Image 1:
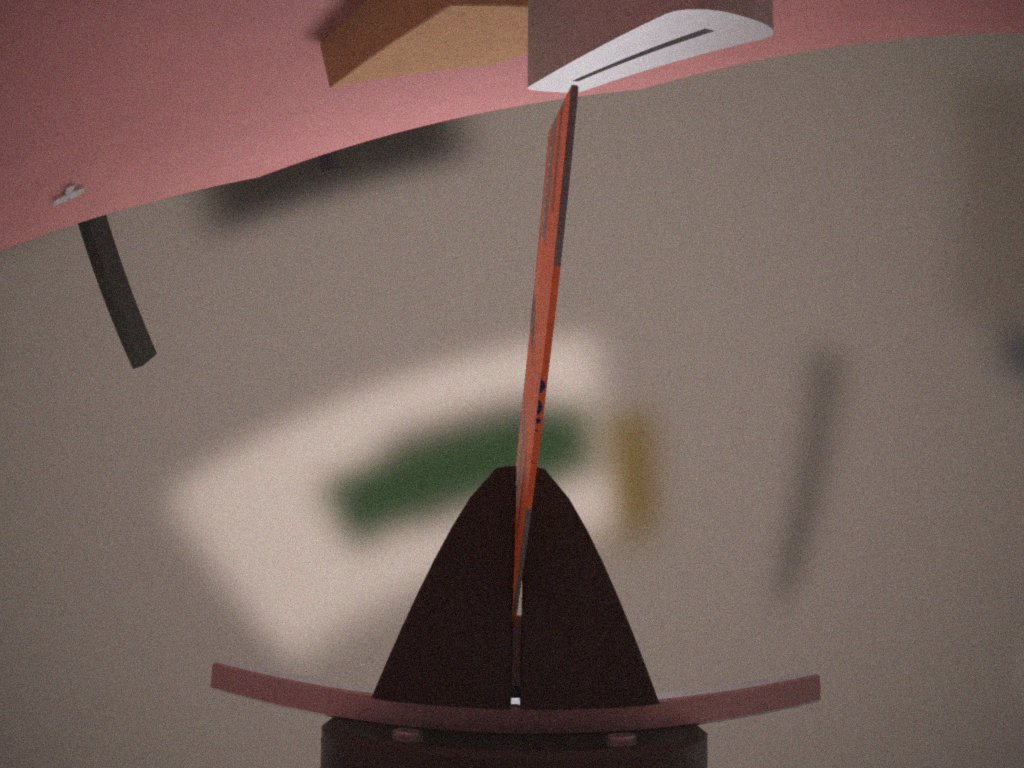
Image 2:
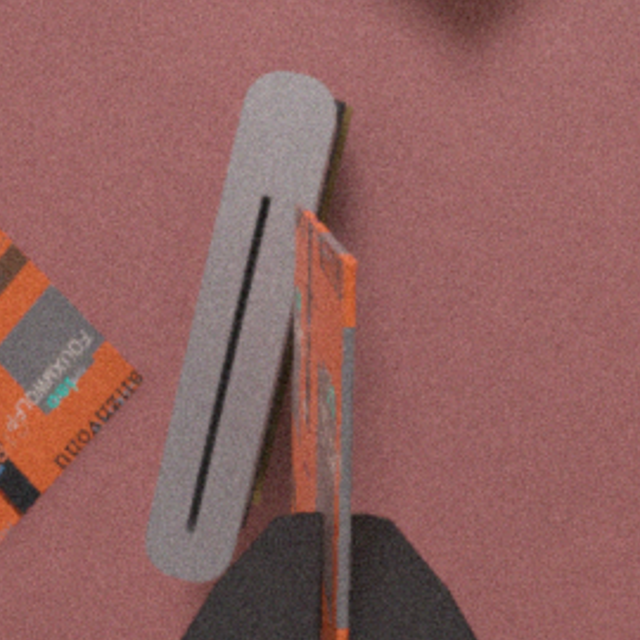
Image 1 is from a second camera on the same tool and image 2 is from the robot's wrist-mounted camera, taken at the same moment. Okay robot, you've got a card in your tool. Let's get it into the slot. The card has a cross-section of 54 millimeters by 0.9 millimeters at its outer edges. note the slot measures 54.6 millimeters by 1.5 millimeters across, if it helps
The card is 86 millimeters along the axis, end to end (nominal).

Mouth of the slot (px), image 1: [624, 60]
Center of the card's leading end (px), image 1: [559, 114]
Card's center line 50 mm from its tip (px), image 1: [531, 388]
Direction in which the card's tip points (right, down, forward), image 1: [0.08, -0.92, -0.39]
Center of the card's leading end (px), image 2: [296, 387]
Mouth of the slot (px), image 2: [227, 368]
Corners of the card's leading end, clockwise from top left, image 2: [295, 211], [301, 211], [297, 553], [291, 553]
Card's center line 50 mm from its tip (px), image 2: [315, 483]
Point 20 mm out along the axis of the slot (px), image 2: [213, 388]
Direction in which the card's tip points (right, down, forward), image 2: [-0.05, -0.15, 0.99]
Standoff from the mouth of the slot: 10.7 mm
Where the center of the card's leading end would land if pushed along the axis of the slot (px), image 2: [298, 376]
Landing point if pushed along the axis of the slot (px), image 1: [559, 55]
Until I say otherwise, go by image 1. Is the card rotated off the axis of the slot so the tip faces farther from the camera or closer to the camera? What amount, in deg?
Farther, 3°
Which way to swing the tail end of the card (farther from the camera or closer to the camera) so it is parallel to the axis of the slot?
Farther
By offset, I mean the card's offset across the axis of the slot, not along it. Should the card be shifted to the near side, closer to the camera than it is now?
No
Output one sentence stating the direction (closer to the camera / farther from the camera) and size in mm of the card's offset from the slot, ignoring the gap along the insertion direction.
The card is 2.5 mm closer to the camera.
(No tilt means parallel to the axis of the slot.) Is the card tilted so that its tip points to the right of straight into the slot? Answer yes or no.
yes
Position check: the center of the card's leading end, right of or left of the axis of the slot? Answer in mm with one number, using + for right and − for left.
-10.9
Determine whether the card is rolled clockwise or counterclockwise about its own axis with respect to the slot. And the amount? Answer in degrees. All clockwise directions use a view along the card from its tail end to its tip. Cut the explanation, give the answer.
Counterclockwise, 13°
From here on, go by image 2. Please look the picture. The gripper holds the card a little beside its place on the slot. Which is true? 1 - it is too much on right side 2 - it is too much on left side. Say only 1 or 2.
1
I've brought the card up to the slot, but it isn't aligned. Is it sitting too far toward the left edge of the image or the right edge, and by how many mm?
The right edge, 11.1 mm
